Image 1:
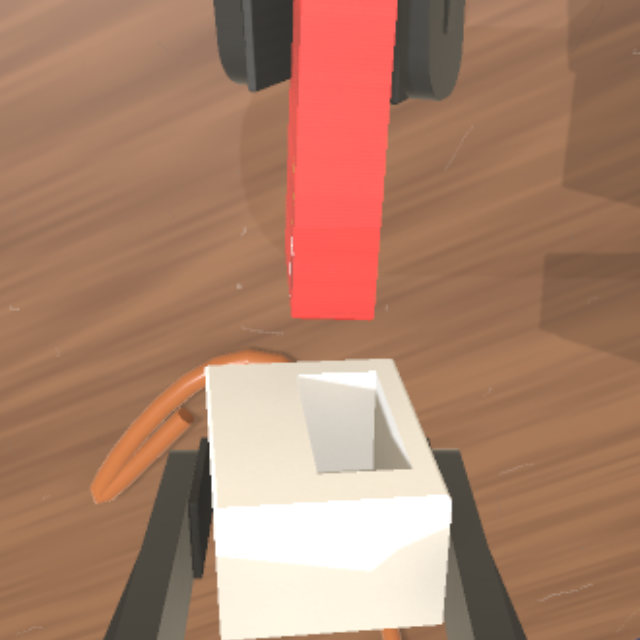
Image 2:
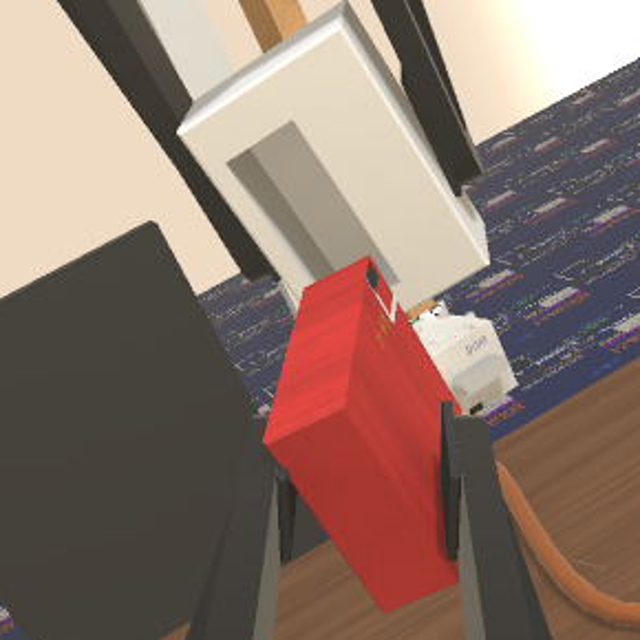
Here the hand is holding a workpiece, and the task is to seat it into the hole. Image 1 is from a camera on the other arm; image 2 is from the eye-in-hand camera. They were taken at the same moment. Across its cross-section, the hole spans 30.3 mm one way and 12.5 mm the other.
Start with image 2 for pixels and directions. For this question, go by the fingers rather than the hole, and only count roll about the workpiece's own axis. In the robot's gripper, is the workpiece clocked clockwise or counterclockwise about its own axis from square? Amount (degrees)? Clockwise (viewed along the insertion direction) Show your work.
Across its tip, its midline runs from [353, 364] to [417, 333]
Square in the fingers, that would run from [348, 347] to [421, 350]
So it's rolled about 30° counterclockwise
Answer: 30° counterclockwise

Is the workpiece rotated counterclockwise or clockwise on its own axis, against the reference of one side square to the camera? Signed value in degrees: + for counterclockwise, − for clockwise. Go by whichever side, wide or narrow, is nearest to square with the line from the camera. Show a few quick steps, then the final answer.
Across its tip, its midline runs from [353, 364] to [417, 333]
Square to the camera, that would run from [348, 344] to [421, 353]
So it's rolled about 36° counterclockwise
Answer: +36

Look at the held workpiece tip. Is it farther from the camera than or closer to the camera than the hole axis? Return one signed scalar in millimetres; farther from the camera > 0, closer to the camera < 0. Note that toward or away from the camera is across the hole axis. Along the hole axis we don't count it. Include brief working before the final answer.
Image 2: tip at [384, 349], hole at [315, 224]
Image 1: tip at [326, 283], hole at [349, 418]
Let g be the gap along the axis, d the offset away from image 2's camera, and s the offset to the right in image 2
s ≈ 12.7 mm
In image 2 it looks 16.2 mm out along the axis: 0.34 g + 0.94 d - 0.09 s = 16.2
In image 1 it looks 20.0 mm out along the axis: 0.89 g + 0.39 d + 0.23 s = 20.0
Solving: g = 13.2 mm, d = 13.7 mm
Answer: +13.7

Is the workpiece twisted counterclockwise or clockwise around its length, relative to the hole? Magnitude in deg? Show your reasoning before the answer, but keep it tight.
Across its tip, its midline runs from [353, 364] to [417, 333]
Matched to the hole, that would run from [354, 366] to [416, 331]
So it's rolled about 3° clockwise
Answer: 3° clockwise

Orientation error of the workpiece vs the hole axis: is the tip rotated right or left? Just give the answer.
Right

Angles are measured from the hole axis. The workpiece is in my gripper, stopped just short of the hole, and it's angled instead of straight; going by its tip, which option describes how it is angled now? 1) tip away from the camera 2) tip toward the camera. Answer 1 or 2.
2
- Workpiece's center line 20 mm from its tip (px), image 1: [332, 145]
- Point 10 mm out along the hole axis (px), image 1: [350, 352]
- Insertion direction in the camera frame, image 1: [-0.03, 0.85, 0.53]
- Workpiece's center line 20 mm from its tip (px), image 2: [377, 412]
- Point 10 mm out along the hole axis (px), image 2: [311, 246]
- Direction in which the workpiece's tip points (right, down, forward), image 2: [0.03, -0.55, 0.84]
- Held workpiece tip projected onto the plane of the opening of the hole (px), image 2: [386, 315]
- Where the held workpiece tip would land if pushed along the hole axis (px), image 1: [325, 363]

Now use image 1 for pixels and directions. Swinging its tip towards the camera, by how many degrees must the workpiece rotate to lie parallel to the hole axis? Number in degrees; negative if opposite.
0

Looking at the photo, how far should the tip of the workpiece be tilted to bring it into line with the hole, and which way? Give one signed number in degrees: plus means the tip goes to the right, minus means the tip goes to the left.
2°
